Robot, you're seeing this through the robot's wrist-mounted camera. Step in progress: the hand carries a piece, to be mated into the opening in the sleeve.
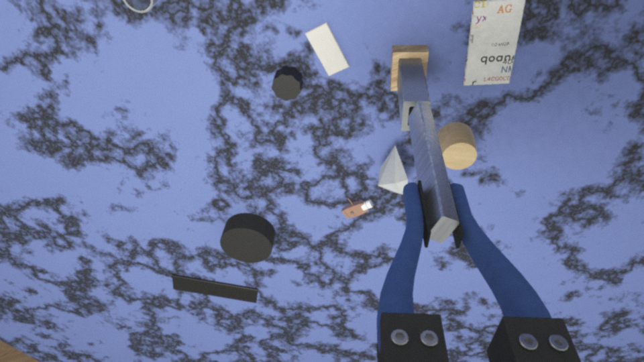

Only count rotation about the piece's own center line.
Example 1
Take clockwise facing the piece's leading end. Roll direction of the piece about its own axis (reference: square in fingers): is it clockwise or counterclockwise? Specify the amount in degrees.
22° counterclockwise
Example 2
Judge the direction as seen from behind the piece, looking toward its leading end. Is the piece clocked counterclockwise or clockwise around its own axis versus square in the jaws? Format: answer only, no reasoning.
Clockwise
